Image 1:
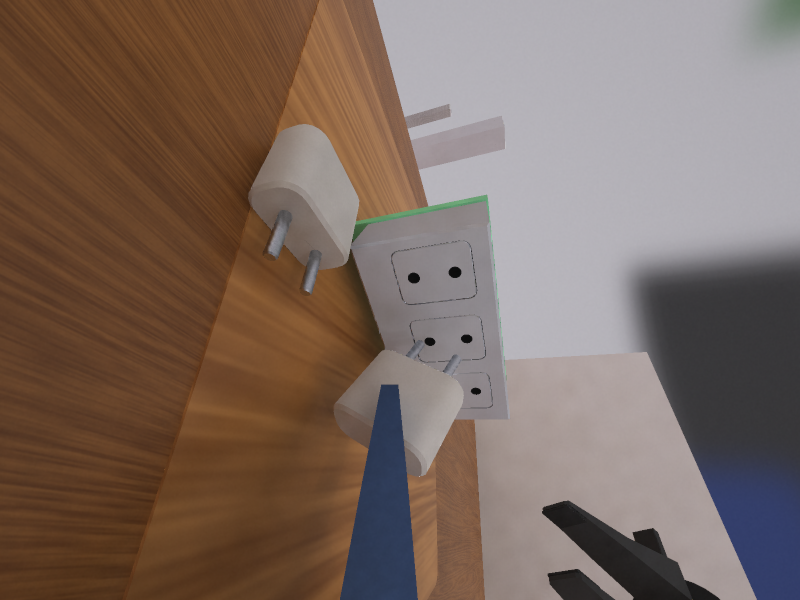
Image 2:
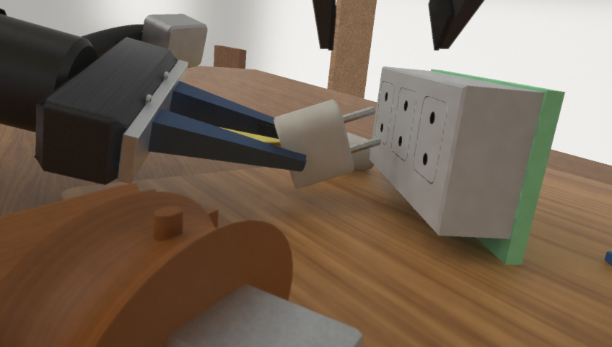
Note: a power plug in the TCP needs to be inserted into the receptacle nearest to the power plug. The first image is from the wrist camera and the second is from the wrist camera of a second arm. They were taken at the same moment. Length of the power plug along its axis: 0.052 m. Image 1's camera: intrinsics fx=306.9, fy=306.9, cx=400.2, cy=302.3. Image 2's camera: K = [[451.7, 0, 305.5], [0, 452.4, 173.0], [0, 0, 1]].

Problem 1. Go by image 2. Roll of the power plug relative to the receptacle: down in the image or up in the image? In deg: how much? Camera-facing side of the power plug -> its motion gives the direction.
down, 14 degrees
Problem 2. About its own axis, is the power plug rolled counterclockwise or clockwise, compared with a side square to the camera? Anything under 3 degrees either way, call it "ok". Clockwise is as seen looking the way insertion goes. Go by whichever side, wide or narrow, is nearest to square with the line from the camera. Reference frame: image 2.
clockwise
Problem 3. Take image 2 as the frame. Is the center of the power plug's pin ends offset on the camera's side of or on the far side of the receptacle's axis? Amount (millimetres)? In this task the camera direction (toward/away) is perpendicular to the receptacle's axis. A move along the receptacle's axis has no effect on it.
far side, 5 mm
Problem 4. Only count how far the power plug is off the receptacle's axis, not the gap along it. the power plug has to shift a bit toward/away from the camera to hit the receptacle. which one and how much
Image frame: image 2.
toward, 5 mm
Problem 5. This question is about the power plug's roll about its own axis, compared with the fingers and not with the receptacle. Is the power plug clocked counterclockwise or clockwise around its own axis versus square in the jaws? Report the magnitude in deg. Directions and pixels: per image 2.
clockwise, 2 degrees
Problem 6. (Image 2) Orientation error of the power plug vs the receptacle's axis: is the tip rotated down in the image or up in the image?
up
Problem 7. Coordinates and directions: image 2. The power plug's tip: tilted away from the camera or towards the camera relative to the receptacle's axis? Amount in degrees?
towards, 4 degrees
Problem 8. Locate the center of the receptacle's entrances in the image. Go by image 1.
(447, 340)
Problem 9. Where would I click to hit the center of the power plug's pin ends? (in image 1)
(438, 350)
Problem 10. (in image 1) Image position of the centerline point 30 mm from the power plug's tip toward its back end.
(406, 396)
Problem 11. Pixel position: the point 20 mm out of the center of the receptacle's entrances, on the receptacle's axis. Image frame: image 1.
(445, 367)
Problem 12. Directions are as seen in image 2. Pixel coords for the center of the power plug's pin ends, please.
(377, 125)
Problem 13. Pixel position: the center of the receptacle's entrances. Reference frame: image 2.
(403, 123)
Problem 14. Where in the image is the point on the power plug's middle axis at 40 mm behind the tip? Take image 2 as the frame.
(306, 147)
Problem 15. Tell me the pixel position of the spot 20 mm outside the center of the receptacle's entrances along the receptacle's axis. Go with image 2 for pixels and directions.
(366, 120)
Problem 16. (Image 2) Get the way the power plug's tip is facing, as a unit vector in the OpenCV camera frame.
[0.95, -0.30, 0.01]
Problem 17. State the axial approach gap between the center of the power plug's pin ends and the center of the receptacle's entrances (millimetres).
13 mm
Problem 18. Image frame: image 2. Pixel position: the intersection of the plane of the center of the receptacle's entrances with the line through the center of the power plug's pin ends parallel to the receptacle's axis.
(399, 127)
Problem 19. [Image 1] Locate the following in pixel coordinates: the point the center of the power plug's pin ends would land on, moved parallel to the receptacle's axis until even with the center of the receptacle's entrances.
(440, 333)
